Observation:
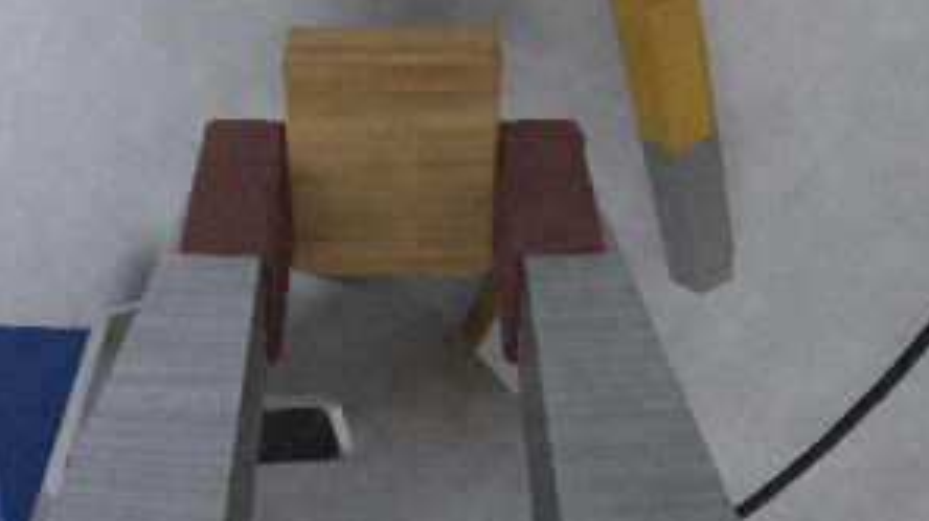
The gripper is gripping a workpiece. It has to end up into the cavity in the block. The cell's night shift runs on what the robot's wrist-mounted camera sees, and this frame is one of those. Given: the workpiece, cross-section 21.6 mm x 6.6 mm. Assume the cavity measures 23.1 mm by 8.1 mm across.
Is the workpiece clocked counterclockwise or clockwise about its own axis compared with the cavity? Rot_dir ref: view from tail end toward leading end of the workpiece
clockwise
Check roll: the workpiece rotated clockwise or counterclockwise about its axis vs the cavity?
clockwise
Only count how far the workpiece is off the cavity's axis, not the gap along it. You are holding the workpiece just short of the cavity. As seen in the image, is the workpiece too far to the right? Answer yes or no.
Yes
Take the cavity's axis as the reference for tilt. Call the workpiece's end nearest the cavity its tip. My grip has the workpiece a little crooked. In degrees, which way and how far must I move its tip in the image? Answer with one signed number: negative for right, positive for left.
21°
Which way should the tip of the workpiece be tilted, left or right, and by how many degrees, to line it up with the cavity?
Left, 21 degrees
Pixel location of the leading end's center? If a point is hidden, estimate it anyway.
[392, 259]
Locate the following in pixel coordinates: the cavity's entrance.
[256, 429]
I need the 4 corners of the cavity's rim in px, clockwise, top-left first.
[163, 406], [329, 401], [346, 450], [176, 459]
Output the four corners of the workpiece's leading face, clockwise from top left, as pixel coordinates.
[302, 244], [482, 244], [484, 273], [299, 273]
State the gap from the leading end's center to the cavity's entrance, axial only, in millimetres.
37.6 mm
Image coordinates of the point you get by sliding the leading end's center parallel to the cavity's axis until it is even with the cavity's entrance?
[291, 438]
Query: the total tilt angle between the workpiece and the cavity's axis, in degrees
21°
